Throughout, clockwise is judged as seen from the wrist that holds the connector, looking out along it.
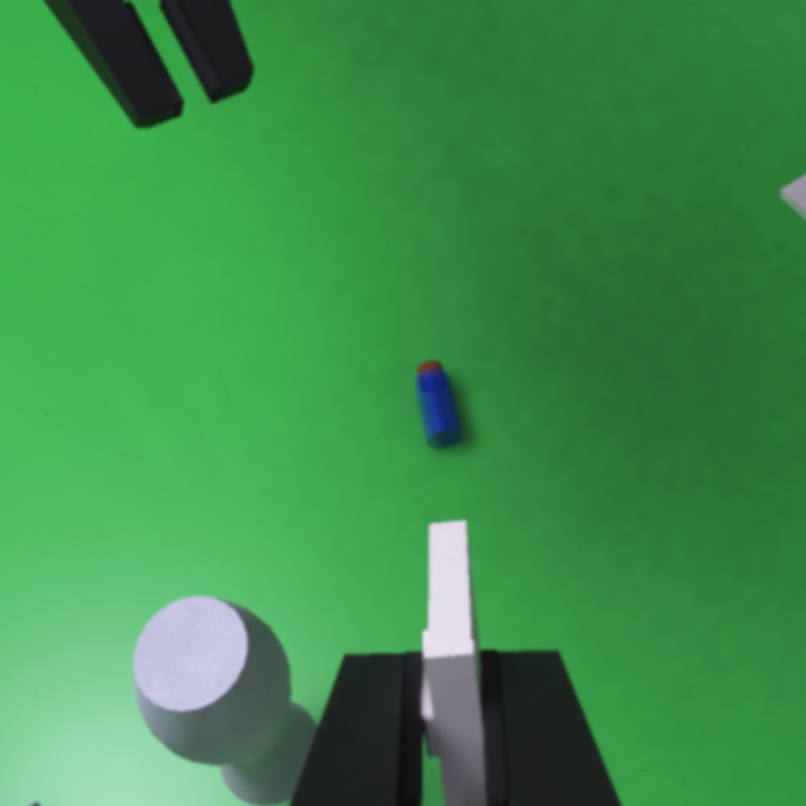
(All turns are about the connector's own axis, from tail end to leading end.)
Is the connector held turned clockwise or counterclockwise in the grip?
counterclockwise
